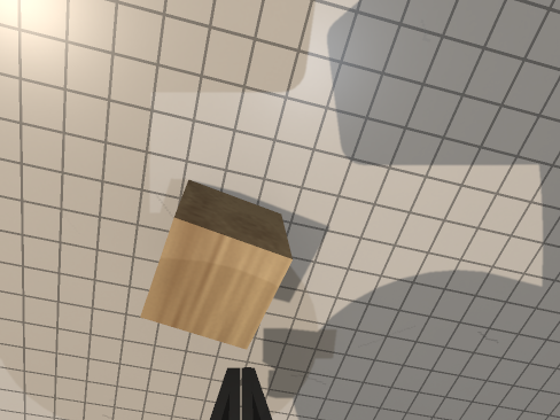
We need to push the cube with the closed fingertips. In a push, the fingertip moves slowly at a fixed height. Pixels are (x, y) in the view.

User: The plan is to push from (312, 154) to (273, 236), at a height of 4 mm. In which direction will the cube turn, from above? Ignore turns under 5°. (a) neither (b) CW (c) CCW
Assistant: b
